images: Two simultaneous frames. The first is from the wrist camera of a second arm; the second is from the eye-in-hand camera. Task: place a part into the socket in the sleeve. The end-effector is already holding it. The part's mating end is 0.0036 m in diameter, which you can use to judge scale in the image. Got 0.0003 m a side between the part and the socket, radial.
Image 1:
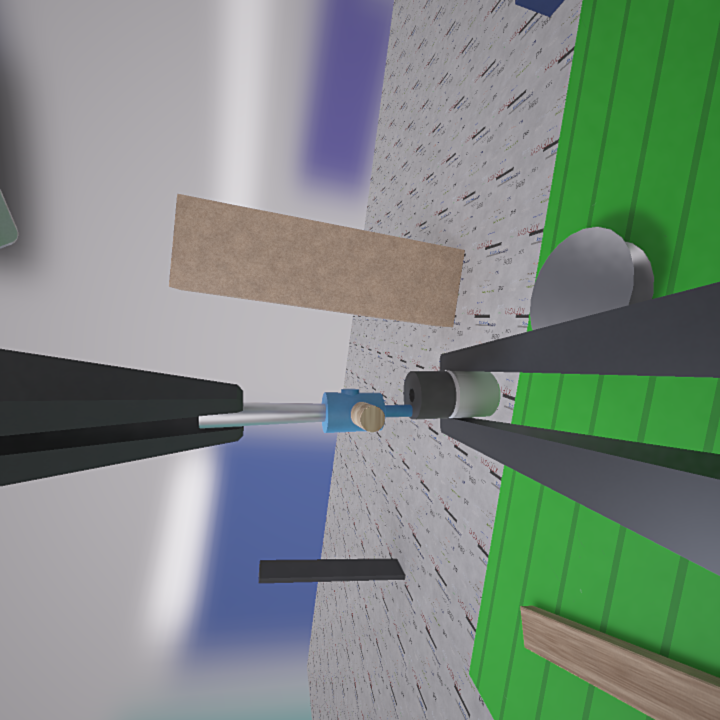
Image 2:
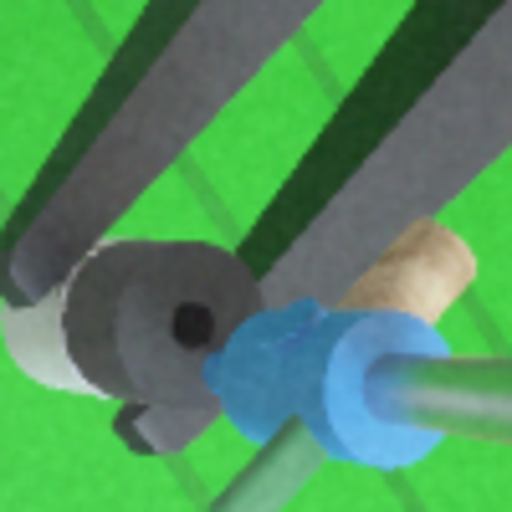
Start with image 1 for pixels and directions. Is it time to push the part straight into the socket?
Not yet. Shift the part 4.4 mm toward the top of the picture and 1.2 mm toward the viewer. Then slide it straight in.
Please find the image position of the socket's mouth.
[411, 395]
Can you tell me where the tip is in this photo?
[410, 410]
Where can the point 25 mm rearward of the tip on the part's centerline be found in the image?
[325, 412]
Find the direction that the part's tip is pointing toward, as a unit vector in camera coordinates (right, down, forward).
[0.97, 0.01, 0.26]
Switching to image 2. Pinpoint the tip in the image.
[220, 371]
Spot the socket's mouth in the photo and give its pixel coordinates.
[192, 325]
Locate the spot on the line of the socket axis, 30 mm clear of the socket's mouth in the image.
[399, 345]
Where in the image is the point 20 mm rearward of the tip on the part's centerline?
[352, 384]
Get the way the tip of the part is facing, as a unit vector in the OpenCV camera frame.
[-0.45, 0.03, 0.89]
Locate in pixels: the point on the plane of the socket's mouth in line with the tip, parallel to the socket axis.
[219, 371]
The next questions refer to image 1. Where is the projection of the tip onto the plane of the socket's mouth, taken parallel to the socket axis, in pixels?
[411, 410]
